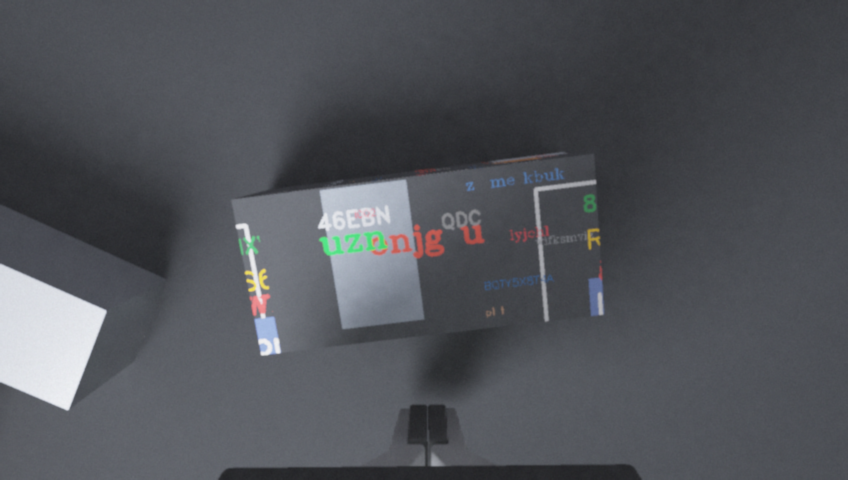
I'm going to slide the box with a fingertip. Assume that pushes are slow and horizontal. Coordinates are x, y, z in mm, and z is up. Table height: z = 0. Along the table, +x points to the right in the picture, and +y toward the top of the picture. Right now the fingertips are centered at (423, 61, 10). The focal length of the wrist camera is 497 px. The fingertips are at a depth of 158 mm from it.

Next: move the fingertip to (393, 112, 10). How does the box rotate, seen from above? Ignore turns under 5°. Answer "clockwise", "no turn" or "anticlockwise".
clockwise
